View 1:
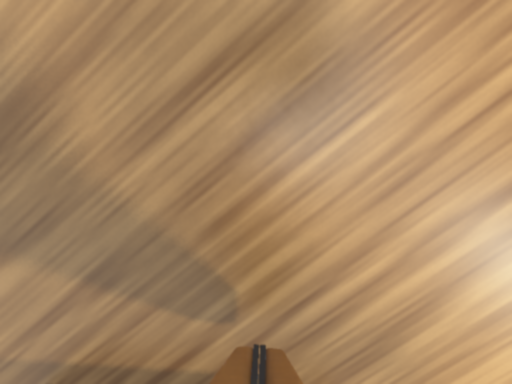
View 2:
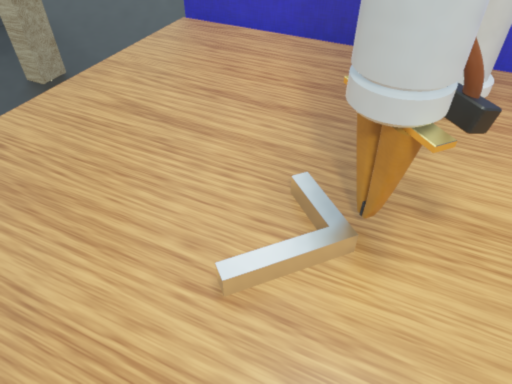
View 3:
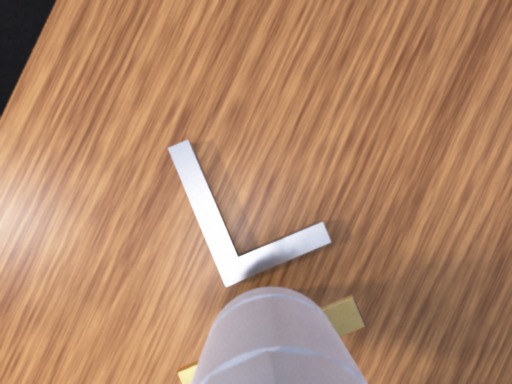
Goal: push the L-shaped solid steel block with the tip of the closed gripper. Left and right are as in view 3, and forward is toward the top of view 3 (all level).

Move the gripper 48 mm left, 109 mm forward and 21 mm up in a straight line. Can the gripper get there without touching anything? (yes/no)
no
